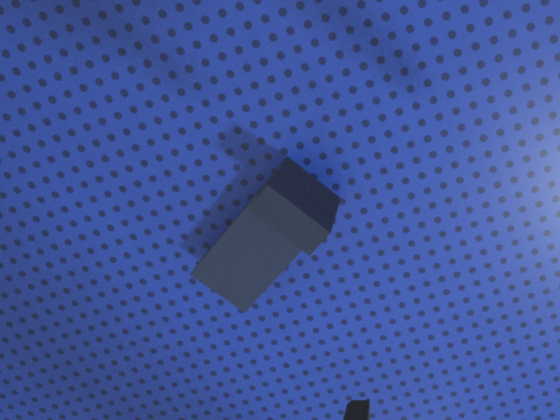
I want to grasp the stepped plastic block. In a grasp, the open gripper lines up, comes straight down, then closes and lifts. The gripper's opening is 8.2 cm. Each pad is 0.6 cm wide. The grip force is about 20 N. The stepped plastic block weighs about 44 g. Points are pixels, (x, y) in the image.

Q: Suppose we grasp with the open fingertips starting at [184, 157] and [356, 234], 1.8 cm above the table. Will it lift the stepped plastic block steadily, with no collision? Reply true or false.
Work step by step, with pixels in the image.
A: Way in: clear.
The fingers overlap it by 1.9 cm from their tips.
Width at the pads: 3.2 cm
Once gripped, the pads press on it head-on.
Weight: about 44 g
Center of mass: [270, 231], 2.0 cm horizontally from the middle of where it's gripped
The pads can hold that.
Answer: true
